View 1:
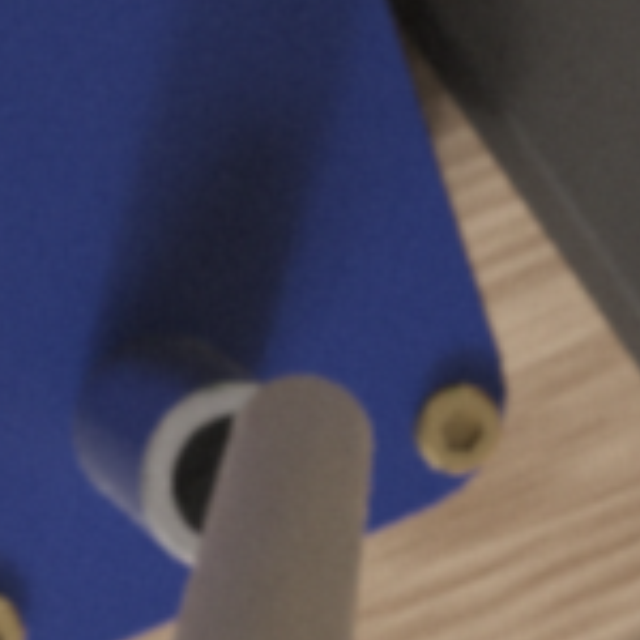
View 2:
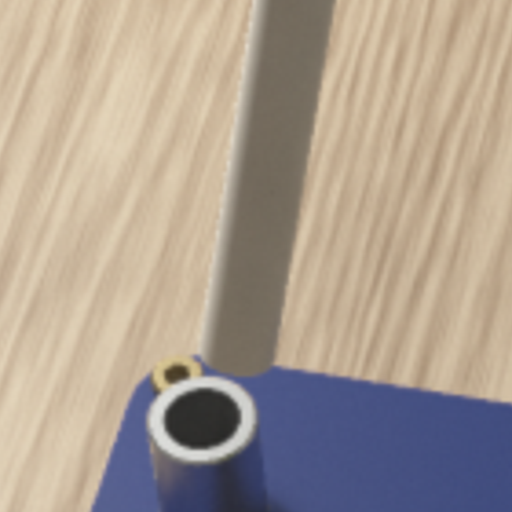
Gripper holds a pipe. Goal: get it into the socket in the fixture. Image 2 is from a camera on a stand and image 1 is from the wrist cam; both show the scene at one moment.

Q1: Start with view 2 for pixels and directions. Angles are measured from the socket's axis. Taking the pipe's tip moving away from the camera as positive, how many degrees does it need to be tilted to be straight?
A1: 16°
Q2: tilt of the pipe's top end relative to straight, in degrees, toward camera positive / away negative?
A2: -16°
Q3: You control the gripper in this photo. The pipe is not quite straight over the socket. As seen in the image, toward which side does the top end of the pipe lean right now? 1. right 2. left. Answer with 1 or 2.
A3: 1
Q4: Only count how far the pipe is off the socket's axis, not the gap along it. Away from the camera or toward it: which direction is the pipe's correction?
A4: Away from the camera.
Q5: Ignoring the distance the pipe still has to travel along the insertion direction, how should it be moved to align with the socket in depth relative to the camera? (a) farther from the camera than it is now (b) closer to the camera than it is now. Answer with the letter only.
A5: a
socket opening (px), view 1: (235, 478)
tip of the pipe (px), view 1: (301, 444)
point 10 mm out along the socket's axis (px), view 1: (281, 513)
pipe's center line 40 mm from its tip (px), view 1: (268, 620)
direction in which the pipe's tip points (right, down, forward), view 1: [-0.01, -0.20, 0.98]
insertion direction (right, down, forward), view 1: [-0.36, -0.20, 0.91]
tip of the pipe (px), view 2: (236, 353)
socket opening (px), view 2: (202, 418)
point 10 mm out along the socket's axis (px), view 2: (195, 366)
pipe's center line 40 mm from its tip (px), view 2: (285, 54)
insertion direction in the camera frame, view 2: [-0.02, 0.63, 0.78]
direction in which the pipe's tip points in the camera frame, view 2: [-0.19, 0.83, 0.53]
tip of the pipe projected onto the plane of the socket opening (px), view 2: (246, 435)
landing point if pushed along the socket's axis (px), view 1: (228, 394)
